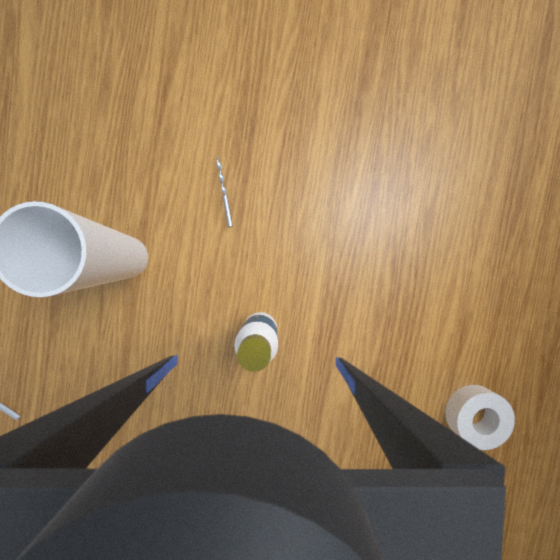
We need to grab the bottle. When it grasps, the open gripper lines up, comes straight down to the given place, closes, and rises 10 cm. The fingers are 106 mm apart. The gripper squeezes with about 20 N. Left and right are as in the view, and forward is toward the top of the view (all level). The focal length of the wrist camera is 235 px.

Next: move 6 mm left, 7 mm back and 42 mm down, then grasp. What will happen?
It's held firmly, and lifts cleanly.

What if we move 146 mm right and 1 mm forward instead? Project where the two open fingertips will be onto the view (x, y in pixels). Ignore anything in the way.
(393, 356) and (544, 358)

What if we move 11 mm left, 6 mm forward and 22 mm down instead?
(175, 340) and (314, 342)

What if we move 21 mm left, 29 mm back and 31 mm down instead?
(168, 379) and (299, 381)

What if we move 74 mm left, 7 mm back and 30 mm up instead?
(14, 395) and (214, 396)

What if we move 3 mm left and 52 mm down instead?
(197, 337) and (317, 338)

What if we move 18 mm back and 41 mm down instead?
(198, 361) and (322, 363)

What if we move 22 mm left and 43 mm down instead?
(172, 340) and (297, 342)

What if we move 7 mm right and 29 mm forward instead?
(188, 315) and (347, 318)
